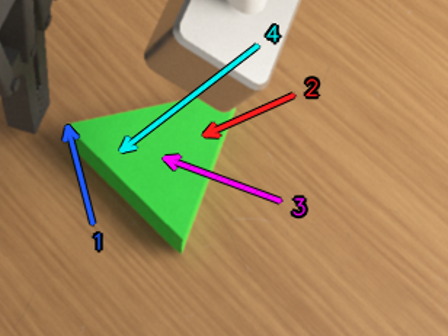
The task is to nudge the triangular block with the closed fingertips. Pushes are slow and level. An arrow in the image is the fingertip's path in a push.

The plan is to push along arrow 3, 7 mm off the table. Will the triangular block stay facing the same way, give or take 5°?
Yes

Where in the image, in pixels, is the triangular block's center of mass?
[162, 157]

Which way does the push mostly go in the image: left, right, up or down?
left
